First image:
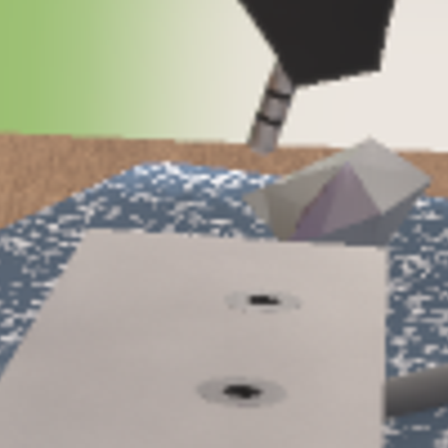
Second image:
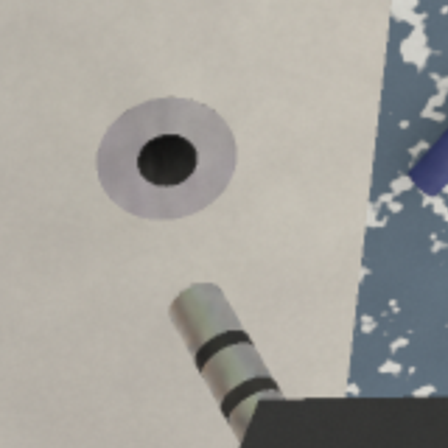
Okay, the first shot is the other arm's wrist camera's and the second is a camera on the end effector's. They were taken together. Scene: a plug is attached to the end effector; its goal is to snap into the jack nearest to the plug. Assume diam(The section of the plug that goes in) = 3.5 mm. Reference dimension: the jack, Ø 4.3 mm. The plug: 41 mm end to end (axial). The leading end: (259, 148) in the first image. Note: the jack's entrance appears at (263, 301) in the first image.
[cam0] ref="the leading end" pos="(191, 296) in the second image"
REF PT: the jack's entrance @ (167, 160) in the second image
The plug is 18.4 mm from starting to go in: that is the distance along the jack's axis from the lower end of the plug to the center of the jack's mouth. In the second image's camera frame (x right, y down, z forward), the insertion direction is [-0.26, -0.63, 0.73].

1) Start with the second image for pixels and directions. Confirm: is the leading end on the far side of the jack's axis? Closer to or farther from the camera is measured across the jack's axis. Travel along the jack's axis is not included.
no
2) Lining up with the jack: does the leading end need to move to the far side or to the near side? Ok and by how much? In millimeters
far side, 2.1 mm
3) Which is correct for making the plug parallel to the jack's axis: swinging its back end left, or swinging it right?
left
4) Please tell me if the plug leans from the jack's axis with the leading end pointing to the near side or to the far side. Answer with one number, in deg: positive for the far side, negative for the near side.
-19
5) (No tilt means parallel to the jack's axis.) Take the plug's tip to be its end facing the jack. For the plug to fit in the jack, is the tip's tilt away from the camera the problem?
No
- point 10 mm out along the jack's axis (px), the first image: (267, 221)
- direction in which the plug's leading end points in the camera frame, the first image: [-0.28, 0.76, 0.58]
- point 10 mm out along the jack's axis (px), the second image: (192, 240)
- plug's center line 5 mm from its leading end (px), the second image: (227, 360)
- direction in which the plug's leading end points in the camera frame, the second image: [-0.47, -0.76, 0.44]
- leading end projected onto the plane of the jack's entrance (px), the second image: (144, 140)
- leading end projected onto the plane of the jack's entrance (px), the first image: (251, 296)
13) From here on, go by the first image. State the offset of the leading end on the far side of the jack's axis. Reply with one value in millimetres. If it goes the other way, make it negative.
+1.8
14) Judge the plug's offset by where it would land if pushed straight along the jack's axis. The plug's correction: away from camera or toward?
Toward the camera.
